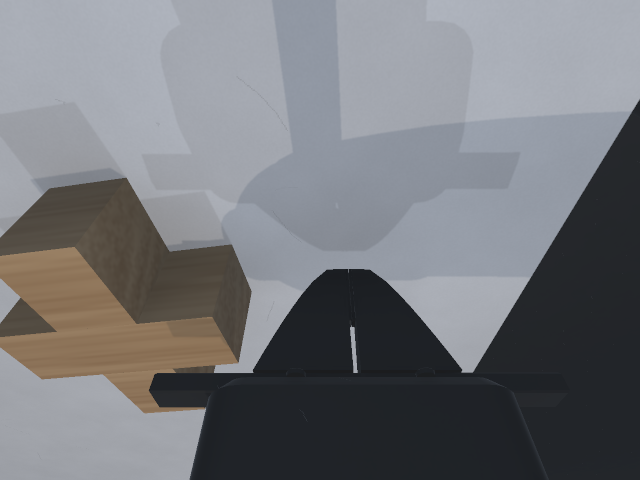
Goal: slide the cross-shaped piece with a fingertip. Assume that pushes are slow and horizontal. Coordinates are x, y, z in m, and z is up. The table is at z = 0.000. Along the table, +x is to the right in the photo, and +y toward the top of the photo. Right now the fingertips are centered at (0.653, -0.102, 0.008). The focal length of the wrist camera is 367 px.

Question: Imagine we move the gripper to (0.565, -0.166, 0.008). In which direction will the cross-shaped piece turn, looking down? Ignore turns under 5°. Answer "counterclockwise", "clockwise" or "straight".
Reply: clockwise

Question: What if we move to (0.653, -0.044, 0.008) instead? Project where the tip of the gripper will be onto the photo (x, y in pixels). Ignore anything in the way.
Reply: (358, 130)

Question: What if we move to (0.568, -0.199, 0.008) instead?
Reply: (186, 391)

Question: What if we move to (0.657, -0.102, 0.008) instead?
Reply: (358, 272)

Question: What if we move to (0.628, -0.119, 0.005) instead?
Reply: (285, 295)

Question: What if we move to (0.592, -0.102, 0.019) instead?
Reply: (182, 294)
